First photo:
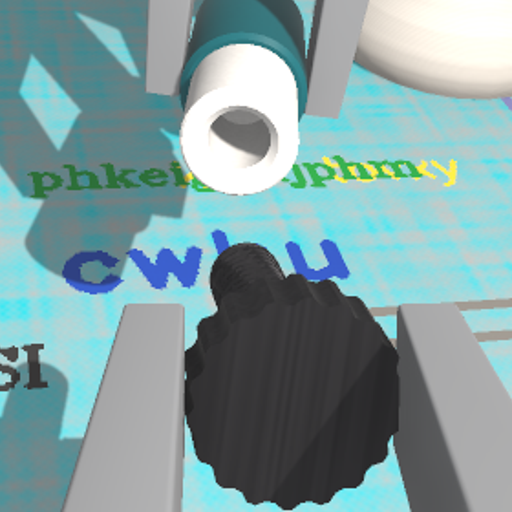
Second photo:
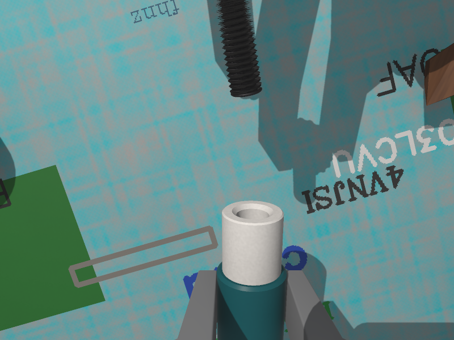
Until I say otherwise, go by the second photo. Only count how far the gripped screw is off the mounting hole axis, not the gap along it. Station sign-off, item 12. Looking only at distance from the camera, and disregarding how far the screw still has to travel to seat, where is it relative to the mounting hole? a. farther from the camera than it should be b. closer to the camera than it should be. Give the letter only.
a
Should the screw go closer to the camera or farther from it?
Closer
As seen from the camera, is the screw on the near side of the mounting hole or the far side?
far
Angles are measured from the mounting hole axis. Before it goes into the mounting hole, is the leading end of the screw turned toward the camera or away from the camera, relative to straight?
away
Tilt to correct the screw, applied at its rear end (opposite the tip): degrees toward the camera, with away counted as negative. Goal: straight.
-11°
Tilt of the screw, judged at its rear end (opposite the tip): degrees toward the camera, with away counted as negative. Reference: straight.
11°
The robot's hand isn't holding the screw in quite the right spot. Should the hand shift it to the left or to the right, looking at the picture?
It should shift it to the right.
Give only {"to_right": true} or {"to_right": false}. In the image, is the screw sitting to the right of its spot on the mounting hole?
{"to_right": false}
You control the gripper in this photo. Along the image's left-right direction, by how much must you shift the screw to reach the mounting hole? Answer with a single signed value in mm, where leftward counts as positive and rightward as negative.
-2.1 mm
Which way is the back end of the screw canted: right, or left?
It's canted left.
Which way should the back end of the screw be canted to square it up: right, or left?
It should be canted right.
